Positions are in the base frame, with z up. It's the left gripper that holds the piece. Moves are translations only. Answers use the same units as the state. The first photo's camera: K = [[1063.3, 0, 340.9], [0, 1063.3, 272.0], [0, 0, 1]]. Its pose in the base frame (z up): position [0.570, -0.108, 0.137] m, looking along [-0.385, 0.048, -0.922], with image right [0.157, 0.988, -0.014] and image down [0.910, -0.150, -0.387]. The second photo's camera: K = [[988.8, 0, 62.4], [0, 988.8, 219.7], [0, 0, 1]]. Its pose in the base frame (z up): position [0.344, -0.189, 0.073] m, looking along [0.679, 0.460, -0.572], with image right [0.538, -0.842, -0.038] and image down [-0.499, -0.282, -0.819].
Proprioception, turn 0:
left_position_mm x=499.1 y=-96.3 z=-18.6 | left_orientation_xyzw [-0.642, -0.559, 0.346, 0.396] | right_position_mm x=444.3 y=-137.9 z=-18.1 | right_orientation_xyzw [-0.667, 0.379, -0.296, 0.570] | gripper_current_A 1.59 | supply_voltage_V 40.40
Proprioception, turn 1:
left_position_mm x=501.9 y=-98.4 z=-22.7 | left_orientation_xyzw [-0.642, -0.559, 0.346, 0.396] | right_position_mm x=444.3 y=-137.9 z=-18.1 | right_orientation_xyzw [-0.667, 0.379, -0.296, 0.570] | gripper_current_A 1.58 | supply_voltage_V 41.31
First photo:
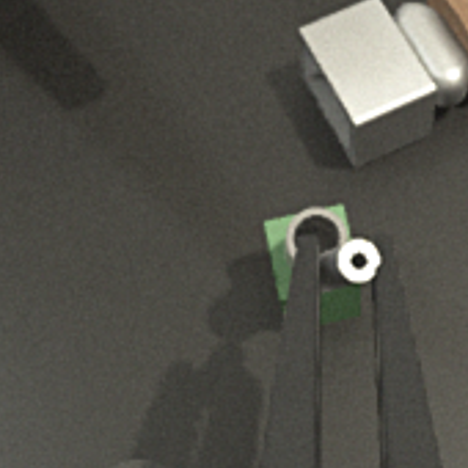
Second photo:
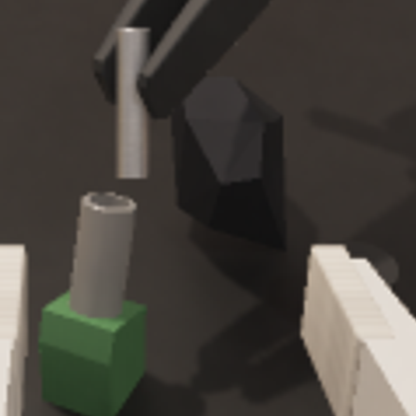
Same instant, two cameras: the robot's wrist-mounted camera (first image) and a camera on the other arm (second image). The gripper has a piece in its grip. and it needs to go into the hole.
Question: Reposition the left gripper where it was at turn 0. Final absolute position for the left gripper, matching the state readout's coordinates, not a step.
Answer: x=499.1 y=-96.3 z=-18.6
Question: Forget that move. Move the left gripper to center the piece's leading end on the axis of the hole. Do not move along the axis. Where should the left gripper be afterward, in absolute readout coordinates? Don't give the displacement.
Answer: x=495.1 y=-97.4 z=-20.5
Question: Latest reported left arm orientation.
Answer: [-0.642, -0.559, 0.346, 0.396]
